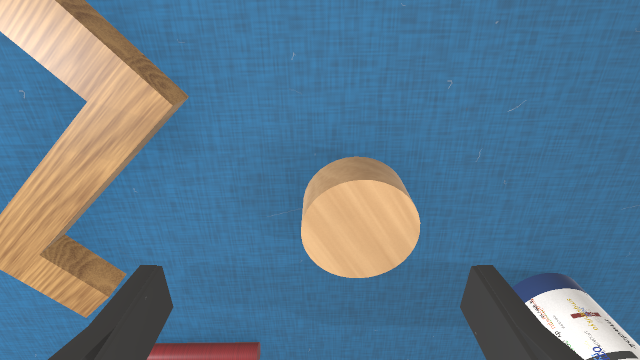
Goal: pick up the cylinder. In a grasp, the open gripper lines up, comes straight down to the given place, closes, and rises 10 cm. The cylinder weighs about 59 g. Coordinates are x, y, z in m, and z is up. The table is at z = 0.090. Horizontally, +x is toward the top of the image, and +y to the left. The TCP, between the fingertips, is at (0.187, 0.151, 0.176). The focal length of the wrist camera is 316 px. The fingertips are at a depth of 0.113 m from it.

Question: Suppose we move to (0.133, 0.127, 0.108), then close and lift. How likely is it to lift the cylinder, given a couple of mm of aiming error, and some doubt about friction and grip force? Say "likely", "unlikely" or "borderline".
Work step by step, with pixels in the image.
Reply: Open fingertips: (270, 268) and (439, 268)
Their height above the table: 0.018 m
Way in: clear.
The fingers overlap it by 0.013 m from their tips.
They meet a corner or a slope.
That's too steep for friction to hold.
Answer: unlikely

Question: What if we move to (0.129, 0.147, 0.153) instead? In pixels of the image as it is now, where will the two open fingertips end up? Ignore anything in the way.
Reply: (221, 337) and (430, 336)

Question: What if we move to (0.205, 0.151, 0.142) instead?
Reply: (193, 194) and (440, 195)

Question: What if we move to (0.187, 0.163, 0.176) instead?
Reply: (133, 286) and (430, 286)

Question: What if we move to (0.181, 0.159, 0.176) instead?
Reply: (149, 299) and (439, 299)
